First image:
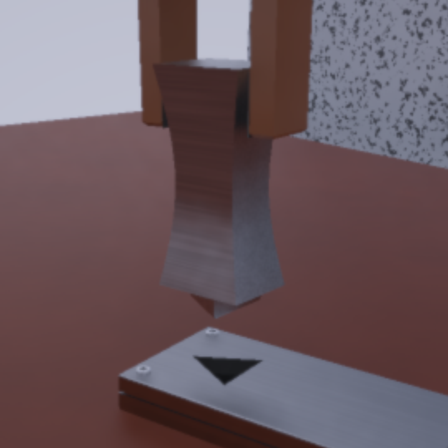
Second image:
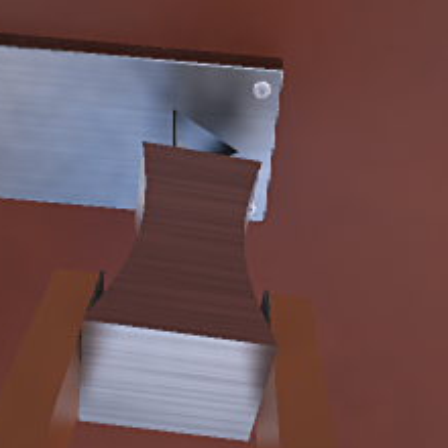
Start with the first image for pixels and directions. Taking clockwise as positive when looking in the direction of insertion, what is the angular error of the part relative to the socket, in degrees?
6°
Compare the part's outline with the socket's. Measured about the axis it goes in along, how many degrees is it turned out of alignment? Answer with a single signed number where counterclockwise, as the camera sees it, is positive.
-6 degrees
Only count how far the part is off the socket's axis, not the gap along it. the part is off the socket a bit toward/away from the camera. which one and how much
away, 2 mm
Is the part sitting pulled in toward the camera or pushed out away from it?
Pushed out away from the camera, 2 mm.
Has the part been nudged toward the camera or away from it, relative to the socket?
Away from it
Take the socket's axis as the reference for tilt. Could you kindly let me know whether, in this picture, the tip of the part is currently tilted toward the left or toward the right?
The tip is tilted toward the right.
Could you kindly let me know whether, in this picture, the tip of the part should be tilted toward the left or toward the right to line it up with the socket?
The tip should be tilted toward the left.
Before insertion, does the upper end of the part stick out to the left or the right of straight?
left
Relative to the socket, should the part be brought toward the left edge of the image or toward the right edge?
It should be brought toward the right edge.
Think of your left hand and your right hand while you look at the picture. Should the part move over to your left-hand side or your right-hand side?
It should move over to the right-hand side.
